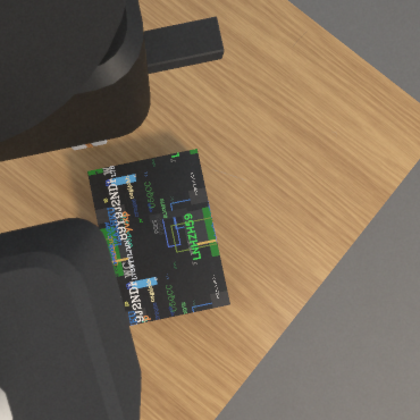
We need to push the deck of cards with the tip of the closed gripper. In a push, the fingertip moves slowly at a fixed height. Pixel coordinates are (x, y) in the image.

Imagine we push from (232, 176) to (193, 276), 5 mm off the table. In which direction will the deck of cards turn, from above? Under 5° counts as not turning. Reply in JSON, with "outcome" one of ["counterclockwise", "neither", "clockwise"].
{"outcome": "clockwise"}
